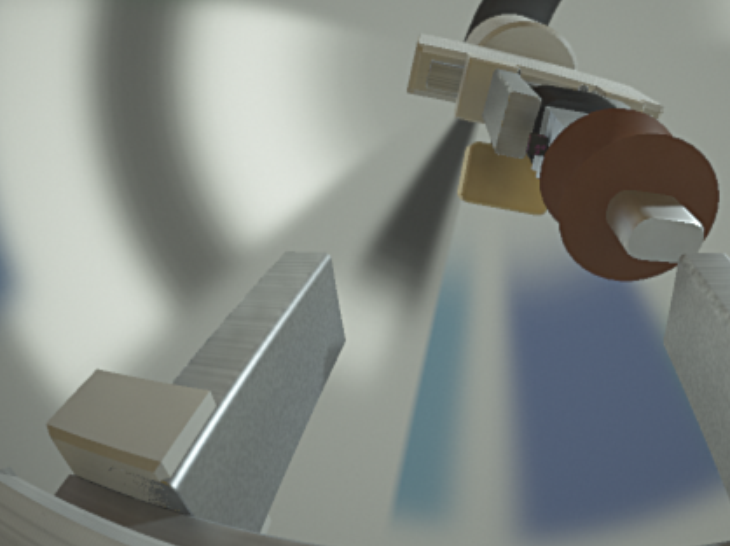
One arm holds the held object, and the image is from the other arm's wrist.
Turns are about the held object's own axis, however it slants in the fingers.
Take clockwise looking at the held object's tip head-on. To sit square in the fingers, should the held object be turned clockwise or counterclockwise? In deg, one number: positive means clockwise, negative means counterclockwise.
+4
